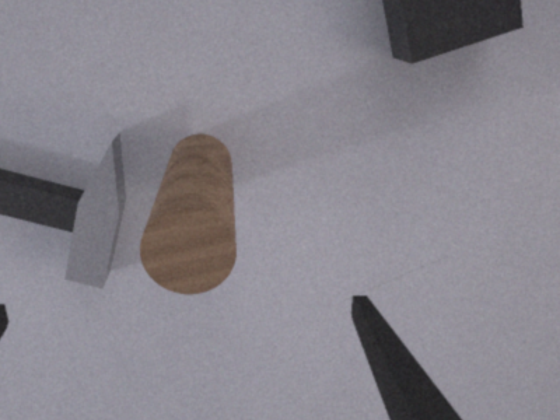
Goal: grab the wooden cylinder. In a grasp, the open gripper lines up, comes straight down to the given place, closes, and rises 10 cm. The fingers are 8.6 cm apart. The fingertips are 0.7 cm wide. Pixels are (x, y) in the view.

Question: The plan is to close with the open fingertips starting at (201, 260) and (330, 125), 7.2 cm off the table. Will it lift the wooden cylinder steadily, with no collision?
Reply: No
